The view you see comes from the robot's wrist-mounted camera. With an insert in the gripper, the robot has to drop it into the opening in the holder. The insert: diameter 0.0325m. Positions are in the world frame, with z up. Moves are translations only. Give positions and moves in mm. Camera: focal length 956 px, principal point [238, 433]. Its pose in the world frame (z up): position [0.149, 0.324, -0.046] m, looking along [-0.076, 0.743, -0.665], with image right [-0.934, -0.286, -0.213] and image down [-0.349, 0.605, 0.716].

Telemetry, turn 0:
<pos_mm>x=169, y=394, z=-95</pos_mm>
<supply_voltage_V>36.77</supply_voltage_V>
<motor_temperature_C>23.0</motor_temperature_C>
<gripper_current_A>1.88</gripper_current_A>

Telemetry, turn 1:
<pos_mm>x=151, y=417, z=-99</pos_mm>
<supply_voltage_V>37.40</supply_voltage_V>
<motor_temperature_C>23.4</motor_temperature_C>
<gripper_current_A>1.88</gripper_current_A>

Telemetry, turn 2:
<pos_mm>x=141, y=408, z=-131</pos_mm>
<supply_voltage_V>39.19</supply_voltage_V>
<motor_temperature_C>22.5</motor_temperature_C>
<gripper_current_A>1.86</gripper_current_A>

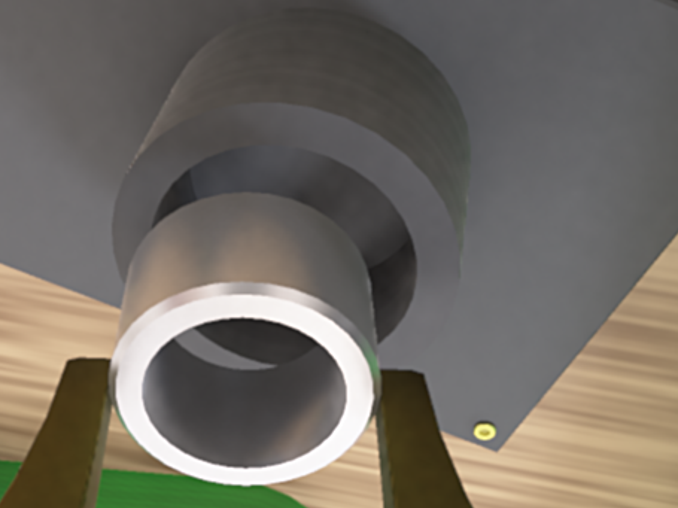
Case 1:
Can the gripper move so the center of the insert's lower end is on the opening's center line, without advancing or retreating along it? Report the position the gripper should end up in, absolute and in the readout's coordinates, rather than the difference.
x=138, y=407, z=-131

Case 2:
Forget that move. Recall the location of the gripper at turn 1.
x=151, y=417, z=-99
